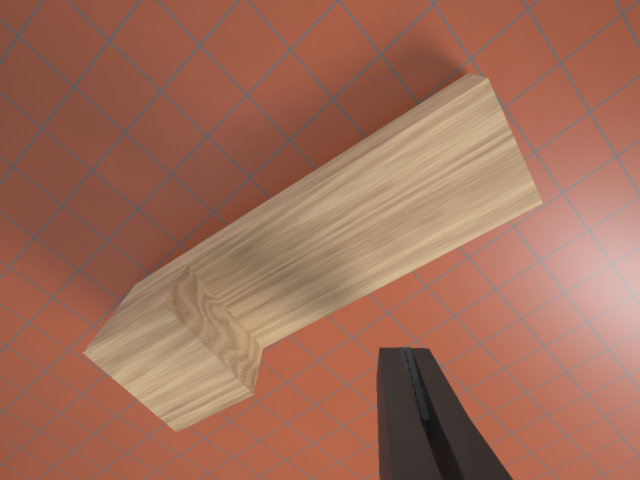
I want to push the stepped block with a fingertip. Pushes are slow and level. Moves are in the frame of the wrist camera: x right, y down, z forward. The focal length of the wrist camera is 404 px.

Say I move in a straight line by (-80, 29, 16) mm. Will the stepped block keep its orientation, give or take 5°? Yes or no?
Yes

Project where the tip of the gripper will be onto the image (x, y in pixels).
(166, 430)
